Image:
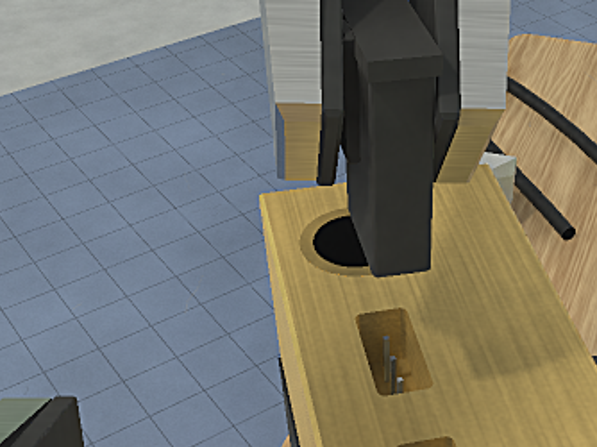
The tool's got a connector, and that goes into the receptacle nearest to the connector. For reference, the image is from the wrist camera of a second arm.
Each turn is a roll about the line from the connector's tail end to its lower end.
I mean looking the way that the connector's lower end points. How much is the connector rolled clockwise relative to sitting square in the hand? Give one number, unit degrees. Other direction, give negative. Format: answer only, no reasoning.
-8
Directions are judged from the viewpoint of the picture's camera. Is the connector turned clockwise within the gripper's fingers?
no
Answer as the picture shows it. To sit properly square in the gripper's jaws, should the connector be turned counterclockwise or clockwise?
clockwise
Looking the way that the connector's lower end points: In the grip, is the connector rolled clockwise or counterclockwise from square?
counterclockwise
